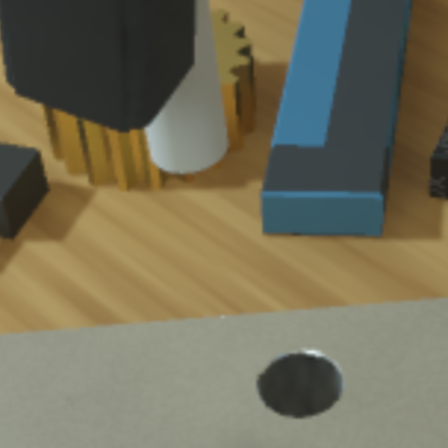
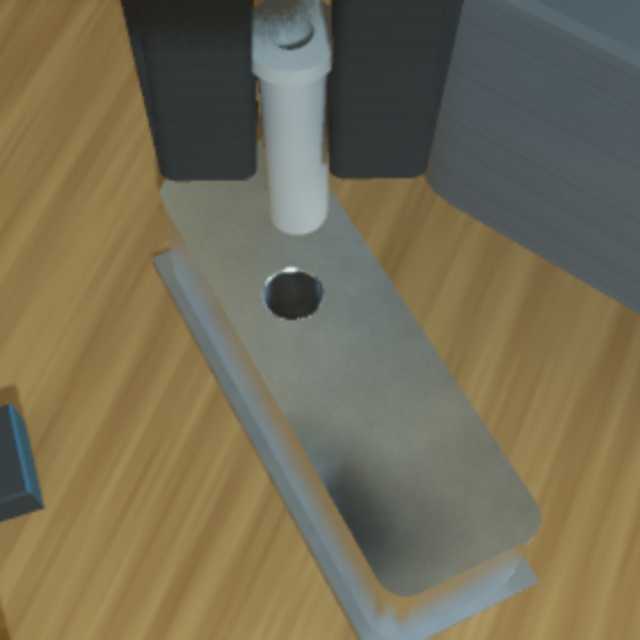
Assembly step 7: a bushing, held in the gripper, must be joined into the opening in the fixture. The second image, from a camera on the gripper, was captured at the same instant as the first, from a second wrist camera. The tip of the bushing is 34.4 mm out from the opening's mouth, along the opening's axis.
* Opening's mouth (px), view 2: (292, 294)
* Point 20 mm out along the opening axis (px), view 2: (292, 216)
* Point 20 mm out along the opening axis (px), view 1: (294, 267)
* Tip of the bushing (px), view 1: (189, 147)
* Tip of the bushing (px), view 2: (298, 209)
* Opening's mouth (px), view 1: (300, 383)
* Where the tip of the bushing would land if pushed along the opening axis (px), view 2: (297, 347)
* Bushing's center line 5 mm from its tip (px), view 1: (182, 106)

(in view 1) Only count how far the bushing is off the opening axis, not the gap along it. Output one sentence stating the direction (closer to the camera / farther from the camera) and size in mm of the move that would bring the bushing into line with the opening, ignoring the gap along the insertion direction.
Move it 4.5 mm closer to the camera.

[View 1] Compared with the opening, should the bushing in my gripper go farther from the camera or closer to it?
It should go closer to the camera.
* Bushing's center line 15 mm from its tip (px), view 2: (295, 131)
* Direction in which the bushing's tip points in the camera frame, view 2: [0.05, 0.33, 0.94]
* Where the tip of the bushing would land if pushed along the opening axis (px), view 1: (218, 363)

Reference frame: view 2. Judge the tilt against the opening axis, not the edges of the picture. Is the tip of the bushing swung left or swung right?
It's swung right.
